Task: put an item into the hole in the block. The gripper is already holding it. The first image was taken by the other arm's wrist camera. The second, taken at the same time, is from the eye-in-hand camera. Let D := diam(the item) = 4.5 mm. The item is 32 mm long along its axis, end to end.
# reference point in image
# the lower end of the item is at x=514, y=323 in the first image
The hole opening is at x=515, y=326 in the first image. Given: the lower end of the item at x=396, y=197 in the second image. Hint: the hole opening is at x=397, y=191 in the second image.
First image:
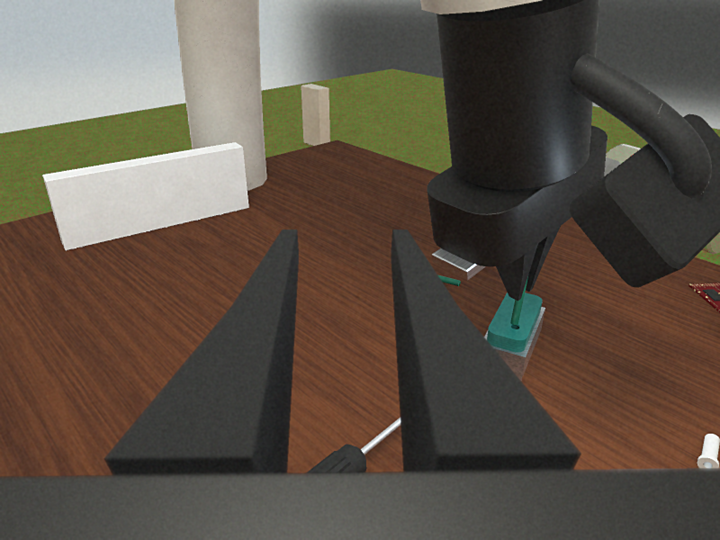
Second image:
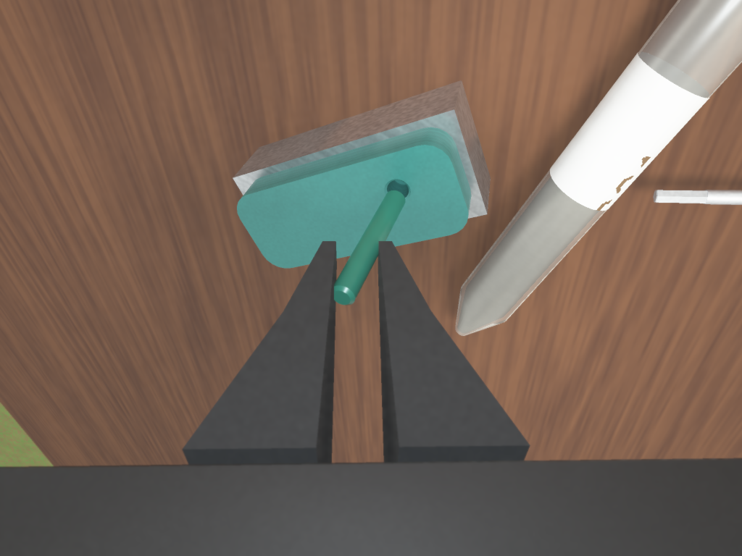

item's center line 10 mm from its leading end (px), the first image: x=517, y=308
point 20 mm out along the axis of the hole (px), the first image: x=520, y=297
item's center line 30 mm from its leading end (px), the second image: x=345, y=289
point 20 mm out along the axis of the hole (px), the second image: x=377, y=246
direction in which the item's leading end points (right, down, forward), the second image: [0.32, -0.63, 0.70]
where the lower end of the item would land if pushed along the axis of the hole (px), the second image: x=397, y=195
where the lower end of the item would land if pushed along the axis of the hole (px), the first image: x=513, y=325
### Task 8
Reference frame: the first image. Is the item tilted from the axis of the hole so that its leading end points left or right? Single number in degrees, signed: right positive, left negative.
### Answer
-2.0
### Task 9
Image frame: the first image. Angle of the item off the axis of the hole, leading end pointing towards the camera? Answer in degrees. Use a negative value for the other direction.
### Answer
6.0
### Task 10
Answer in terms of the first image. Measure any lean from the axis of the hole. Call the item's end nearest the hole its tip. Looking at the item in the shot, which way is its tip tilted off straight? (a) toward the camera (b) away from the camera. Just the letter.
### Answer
a
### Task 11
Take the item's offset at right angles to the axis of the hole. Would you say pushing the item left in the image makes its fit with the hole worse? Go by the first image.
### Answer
Yes
